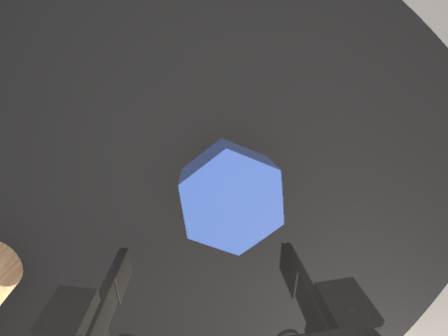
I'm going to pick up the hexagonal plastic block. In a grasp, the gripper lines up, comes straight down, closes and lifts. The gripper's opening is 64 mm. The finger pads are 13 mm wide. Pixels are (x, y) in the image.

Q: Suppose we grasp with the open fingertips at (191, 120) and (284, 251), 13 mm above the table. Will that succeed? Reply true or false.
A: true
